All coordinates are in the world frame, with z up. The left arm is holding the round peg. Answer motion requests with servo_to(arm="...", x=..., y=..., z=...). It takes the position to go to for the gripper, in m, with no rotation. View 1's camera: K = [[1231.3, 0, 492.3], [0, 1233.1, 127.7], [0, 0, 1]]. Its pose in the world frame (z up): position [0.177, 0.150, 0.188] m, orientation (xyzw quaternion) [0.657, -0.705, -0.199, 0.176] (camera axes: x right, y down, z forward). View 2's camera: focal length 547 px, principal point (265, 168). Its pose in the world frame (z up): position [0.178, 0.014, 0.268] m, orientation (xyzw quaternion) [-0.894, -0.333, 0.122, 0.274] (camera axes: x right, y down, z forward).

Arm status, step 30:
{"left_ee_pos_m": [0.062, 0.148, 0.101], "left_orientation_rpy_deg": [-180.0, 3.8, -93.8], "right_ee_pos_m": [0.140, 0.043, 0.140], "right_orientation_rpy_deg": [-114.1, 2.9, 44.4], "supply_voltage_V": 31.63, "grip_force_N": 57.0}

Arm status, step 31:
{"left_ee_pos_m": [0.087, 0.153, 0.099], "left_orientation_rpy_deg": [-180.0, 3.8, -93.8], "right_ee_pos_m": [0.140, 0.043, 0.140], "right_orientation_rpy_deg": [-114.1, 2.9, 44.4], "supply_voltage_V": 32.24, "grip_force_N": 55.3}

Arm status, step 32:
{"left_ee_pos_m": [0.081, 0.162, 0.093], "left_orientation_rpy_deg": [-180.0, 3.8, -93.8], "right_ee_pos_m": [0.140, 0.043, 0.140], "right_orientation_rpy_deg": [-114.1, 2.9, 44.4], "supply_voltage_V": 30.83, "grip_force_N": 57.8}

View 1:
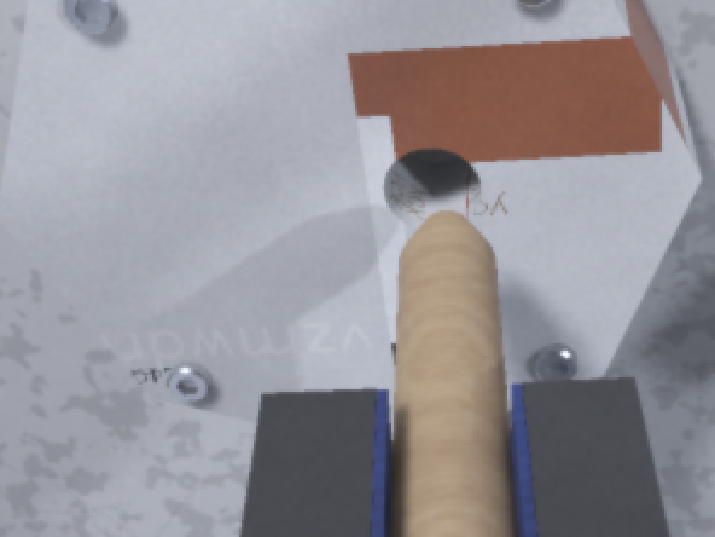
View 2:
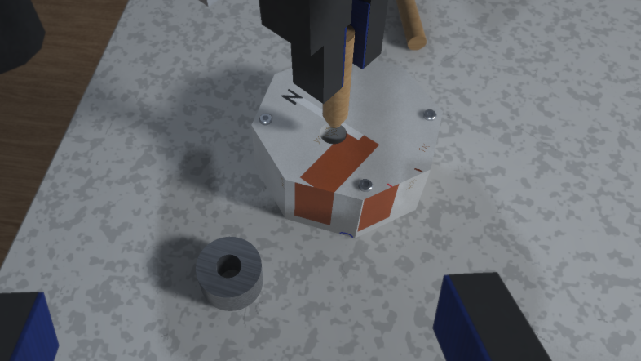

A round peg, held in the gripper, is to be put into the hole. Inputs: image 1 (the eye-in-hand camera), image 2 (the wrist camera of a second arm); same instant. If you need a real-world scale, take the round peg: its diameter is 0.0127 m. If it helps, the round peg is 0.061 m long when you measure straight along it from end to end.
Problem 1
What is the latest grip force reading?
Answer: 57.8 N

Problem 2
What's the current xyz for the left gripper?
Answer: [0.081, 0.162, 0.093]
